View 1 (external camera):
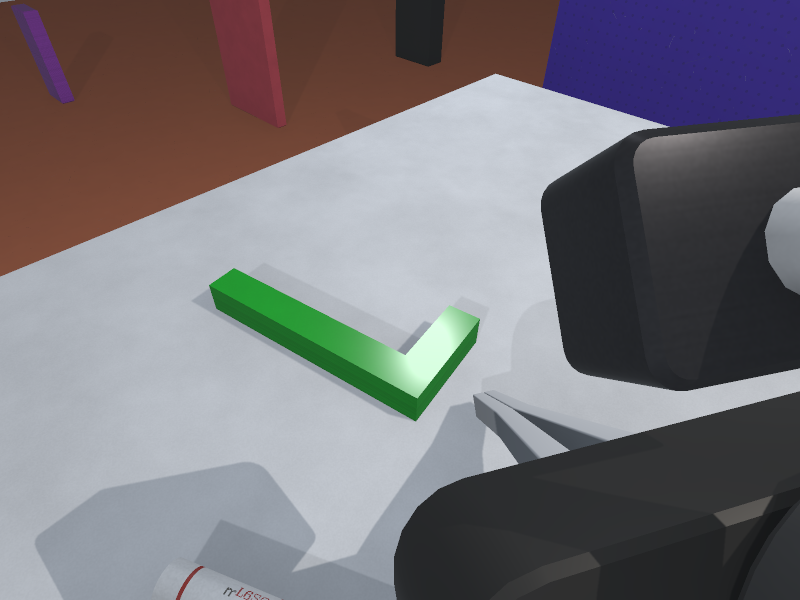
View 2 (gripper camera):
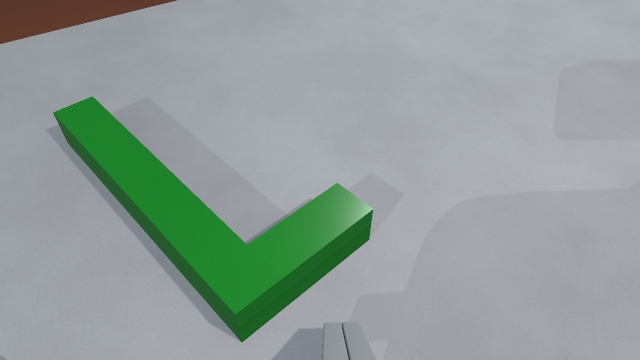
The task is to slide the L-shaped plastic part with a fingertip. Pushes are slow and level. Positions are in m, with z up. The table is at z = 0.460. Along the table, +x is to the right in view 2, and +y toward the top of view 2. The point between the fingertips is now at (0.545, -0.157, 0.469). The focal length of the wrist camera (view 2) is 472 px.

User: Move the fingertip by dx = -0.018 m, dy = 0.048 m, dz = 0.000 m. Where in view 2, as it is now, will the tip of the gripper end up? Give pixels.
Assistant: (286, 214)

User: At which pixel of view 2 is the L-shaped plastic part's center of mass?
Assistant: (189, 207)

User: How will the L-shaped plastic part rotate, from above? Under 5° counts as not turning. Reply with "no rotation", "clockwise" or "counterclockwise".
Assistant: counterclockwise

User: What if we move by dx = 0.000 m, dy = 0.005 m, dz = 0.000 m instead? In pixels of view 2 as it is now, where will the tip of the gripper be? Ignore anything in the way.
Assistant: (341, 324)
